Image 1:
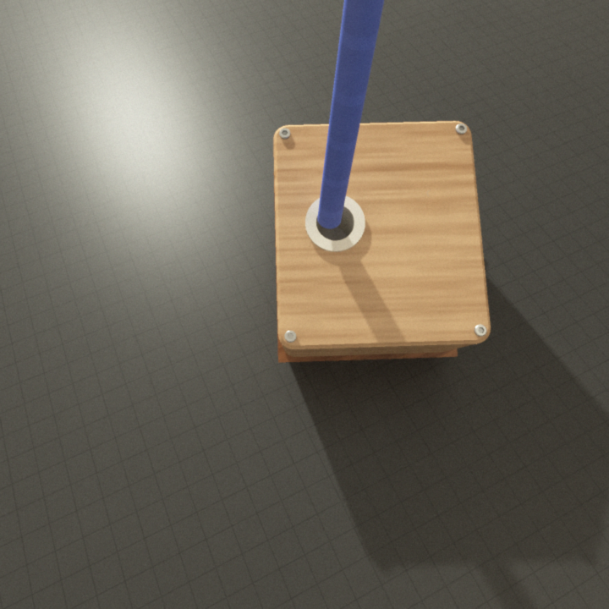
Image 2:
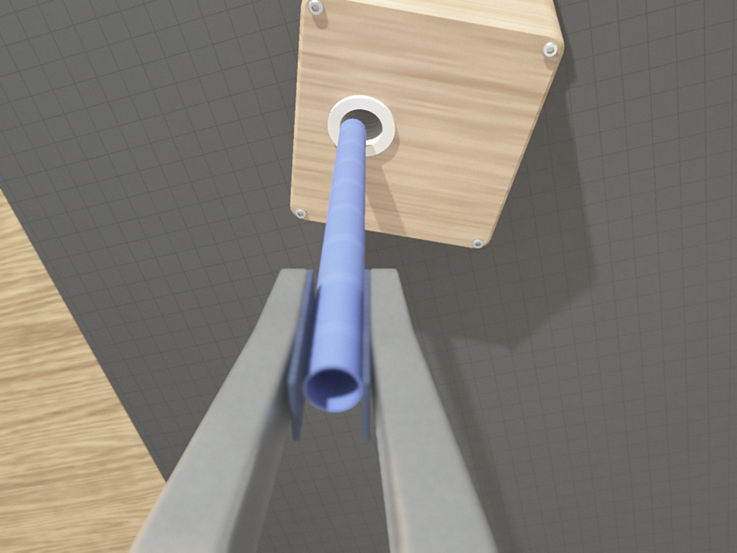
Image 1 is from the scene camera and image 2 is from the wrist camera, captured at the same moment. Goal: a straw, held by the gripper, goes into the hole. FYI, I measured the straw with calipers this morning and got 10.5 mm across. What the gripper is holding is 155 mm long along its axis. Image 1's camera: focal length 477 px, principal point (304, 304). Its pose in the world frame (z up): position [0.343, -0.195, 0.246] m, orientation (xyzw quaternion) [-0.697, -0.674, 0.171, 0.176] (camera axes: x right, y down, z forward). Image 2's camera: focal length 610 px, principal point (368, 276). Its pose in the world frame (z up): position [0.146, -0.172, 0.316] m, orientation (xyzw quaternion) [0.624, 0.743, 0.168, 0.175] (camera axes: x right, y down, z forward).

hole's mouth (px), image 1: (335, 222)
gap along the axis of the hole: 3.8 mm
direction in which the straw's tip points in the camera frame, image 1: [-0.05, 0.46, 0.89]
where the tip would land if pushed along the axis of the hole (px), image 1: (328, 221)
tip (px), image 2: (352, 132)
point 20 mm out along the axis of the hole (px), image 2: (355, 157)
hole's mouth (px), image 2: (361, 128)
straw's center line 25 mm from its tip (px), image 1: (335, 180)
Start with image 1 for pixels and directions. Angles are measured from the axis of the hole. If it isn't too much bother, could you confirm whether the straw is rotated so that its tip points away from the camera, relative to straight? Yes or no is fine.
No
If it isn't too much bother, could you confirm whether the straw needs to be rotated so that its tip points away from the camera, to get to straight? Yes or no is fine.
Yes
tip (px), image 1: (329, 219)
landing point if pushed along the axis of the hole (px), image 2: (353, 126)
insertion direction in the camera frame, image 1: [-0.01, 0.17, 0.99]
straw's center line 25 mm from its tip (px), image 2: (351, 152)
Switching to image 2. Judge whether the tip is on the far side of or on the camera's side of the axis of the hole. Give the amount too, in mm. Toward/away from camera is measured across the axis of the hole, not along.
0.0 mm
